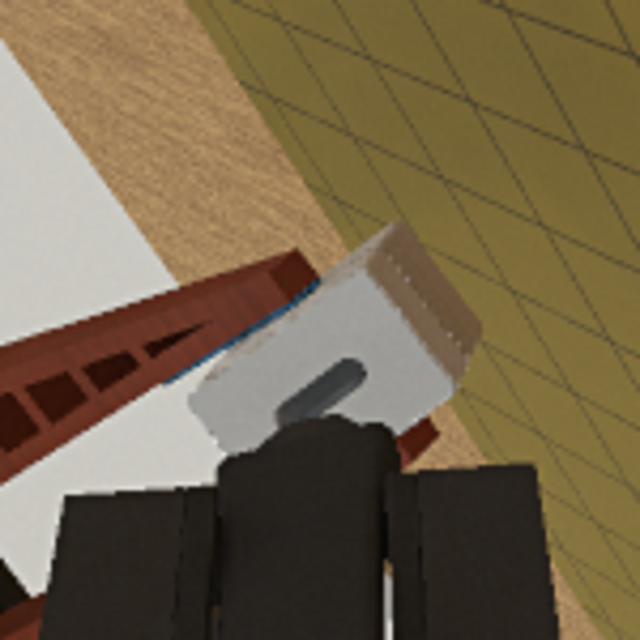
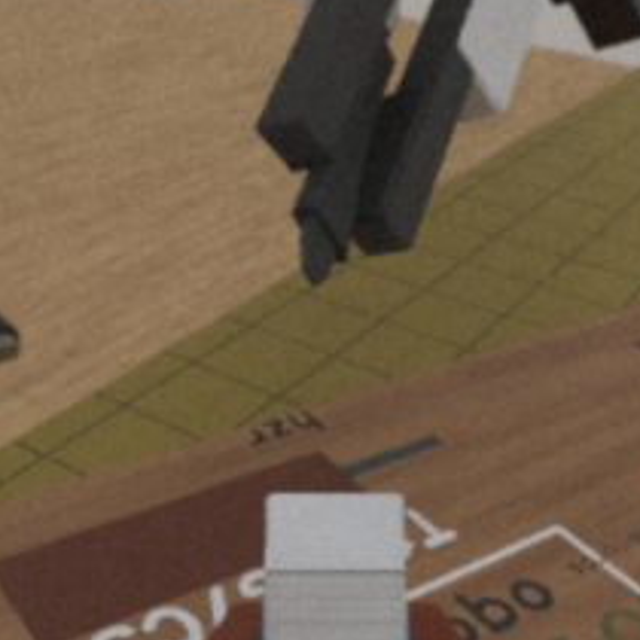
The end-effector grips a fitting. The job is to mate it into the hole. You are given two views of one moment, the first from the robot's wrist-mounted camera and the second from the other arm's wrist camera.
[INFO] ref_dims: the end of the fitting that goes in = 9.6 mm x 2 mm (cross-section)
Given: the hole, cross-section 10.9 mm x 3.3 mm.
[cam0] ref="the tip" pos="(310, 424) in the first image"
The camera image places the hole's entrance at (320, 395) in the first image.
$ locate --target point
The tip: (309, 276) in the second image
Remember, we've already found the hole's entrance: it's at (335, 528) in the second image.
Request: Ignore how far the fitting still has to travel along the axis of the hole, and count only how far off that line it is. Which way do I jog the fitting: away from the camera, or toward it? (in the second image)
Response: toward

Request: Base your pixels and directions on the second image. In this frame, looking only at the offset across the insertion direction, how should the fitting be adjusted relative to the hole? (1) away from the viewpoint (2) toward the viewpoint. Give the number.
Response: 2

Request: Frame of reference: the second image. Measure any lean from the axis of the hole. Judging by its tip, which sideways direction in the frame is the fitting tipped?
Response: Left

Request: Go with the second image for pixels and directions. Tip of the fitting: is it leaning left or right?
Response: Left.

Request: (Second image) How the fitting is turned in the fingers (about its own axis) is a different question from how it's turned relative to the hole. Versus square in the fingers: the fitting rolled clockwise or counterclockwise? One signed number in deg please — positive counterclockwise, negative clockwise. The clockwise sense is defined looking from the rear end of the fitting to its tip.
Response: 10.1

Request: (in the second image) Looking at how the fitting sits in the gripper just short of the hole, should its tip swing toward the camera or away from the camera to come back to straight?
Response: Its tip should swing 3.7° away from the camera.

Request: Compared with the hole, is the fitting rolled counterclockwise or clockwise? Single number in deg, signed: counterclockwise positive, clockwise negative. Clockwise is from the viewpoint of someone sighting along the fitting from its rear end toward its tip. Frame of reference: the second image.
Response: -25.3
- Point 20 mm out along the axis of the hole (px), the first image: (279, 456)
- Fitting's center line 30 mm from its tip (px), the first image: (303, 602)
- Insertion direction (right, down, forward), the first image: [0.07, -0.11, 0.99]
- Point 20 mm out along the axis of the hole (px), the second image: (335, 390)
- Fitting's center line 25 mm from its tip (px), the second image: (339, 163)
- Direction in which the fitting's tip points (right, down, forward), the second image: [-0.19, 0.84, -0.50]
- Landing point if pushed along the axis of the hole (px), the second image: (305, 565)
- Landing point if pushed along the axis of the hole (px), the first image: (402, 284)
